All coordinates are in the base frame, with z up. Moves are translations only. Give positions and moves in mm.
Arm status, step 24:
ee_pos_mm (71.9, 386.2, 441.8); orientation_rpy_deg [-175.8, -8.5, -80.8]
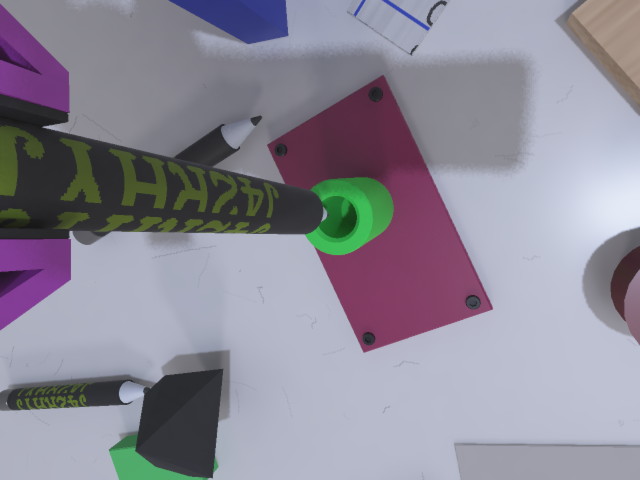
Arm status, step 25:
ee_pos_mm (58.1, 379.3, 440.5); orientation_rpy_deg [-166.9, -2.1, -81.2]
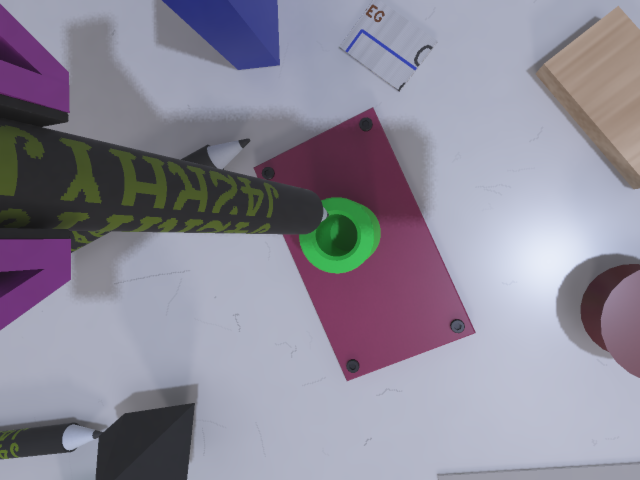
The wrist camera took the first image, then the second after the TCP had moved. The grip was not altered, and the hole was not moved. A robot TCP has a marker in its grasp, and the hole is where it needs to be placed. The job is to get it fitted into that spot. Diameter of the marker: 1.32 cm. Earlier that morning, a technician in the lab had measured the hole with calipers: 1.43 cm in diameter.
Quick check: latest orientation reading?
[-166.9, -2.1, -81.2]
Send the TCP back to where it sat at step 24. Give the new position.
(71.9, 386.2, 441.8)
